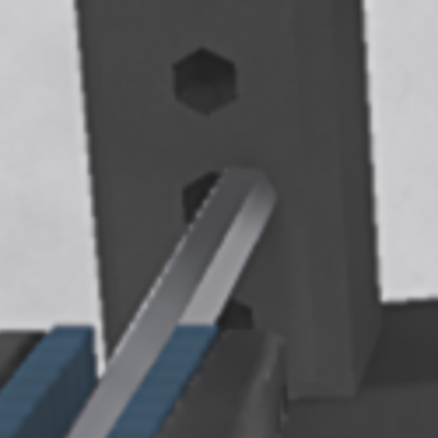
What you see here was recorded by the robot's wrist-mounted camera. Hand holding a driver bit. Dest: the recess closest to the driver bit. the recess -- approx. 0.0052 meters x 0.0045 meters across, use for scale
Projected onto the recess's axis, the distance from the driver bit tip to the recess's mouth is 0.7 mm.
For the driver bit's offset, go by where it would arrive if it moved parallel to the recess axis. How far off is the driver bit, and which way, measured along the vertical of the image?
1.1 mm toward the top
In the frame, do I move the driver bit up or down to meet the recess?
down
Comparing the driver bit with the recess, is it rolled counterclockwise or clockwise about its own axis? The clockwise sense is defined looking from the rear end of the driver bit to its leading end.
counterclockwise
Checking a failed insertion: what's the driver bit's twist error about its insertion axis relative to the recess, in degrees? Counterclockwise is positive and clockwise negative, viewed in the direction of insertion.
21.9°
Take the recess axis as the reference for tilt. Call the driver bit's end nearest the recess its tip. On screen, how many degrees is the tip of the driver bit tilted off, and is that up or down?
3.2°, up
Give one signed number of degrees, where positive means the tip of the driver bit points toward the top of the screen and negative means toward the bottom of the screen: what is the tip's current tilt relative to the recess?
3.2
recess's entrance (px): [214, 205]
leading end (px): [245, 193]
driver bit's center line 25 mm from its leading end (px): [153, 357]
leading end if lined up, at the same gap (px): [211, 208]
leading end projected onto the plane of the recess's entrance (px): [247, 190]
